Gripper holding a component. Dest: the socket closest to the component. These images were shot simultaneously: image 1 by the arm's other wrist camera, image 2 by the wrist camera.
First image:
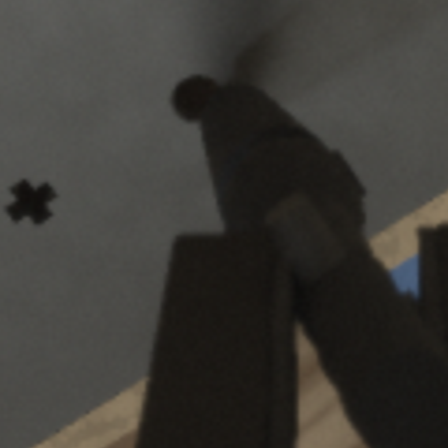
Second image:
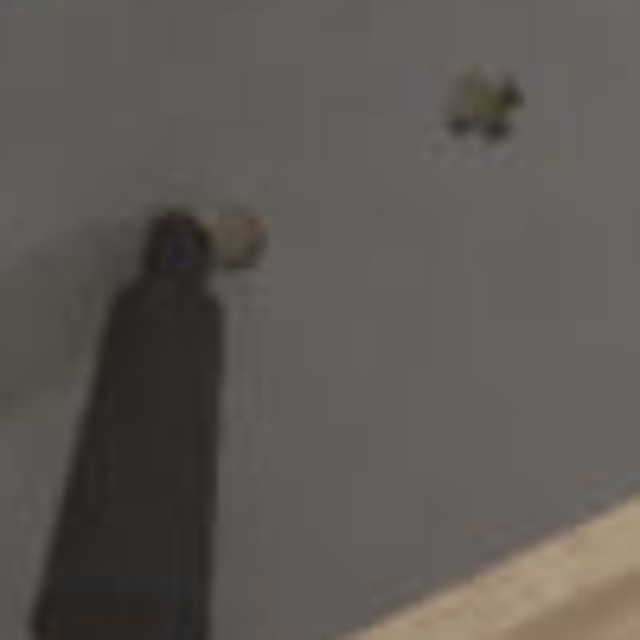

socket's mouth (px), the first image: (197, 99)
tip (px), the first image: (229, 108)
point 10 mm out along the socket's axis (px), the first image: (200, 158)
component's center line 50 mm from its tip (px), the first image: (318, 255)
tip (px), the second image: (179, 236)
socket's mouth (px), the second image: (226, 241)
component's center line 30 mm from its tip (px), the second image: (123, 610)
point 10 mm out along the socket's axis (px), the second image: (227, 311)
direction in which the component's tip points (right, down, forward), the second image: [0.14, -0.58, 0.81]
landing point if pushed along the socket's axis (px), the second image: (179, 231)
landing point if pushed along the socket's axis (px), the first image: (229, 103)
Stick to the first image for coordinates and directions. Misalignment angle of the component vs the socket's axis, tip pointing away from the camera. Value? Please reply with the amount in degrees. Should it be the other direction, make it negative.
19
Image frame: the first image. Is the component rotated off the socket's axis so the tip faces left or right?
left
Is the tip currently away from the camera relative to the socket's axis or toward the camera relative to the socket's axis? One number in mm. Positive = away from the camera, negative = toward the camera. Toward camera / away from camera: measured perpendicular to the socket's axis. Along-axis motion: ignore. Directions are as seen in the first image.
1
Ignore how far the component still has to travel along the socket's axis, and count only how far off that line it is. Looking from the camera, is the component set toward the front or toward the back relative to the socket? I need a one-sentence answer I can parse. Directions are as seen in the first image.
It is set toward the back.
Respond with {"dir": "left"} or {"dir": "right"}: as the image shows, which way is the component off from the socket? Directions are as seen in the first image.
{"dir": "right"}
